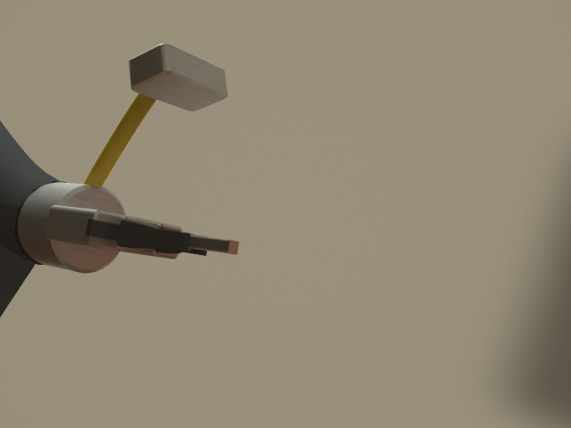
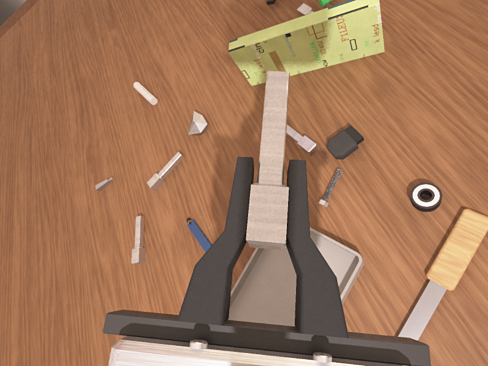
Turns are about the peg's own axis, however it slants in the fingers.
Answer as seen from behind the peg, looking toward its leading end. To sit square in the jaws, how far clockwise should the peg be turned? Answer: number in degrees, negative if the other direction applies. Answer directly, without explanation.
0.0
